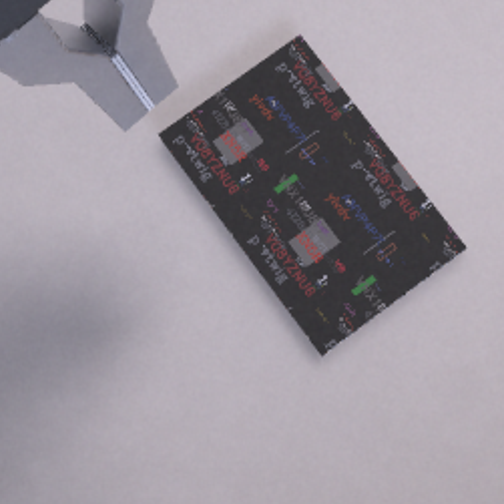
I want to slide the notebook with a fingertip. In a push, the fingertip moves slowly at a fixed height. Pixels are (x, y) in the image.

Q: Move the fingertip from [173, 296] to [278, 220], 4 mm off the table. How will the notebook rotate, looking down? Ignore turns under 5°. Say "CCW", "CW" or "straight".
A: straight
